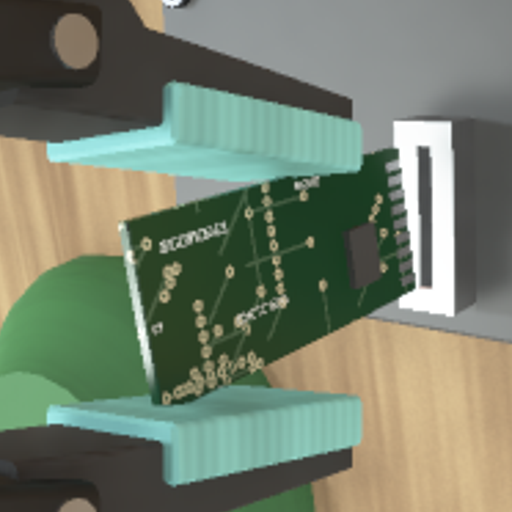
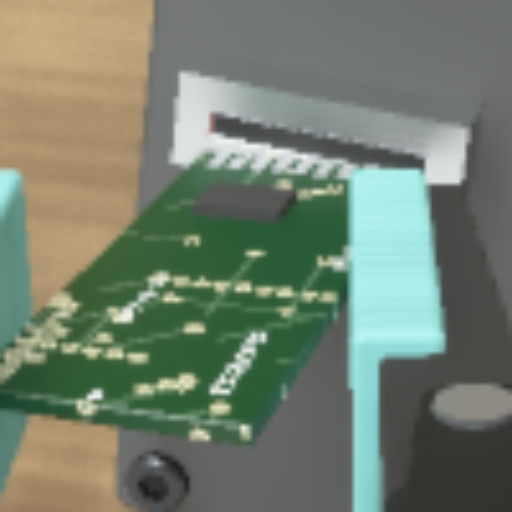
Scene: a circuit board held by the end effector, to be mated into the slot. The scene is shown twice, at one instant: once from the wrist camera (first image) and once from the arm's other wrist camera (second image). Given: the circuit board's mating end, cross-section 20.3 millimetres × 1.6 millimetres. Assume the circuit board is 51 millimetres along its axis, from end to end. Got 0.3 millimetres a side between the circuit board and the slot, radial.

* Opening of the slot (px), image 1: (424, 218)
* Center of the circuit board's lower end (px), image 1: (403, 219)
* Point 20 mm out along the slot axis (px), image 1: (346, 248)
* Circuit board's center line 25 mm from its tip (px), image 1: (295, 260)
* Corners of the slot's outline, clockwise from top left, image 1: (416, 146), (429, 147), (432, 288), (419, 286)
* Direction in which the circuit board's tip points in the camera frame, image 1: [0.60, -0.25, 0.76]
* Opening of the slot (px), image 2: (316, 146)
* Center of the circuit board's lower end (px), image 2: (311, 168)
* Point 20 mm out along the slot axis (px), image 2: (253, 221)
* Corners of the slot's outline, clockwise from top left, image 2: (212, 114), (425, 157), (422, 178), (210, 135)
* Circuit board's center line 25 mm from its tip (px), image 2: (225, 271)
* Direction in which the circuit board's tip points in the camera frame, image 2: [0.25, -0.16, 0.96]
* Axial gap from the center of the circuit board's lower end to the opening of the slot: 6 mm
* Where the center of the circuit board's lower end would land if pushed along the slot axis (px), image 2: (327, 148)
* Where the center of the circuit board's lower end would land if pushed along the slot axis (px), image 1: (424, 211)

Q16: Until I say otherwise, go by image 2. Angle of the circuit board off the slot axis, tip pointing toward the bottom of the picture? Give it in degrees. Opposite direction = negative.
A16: 0

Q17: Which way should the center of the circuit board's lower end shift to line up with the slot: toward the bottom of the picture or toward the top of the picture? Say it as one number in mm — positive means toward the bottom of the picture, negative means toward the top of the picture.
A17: 0

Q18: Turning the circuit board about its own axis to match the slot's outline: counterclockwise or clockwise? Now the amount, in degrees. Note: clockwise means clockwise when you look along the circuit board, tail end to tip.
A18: 7° clockwise
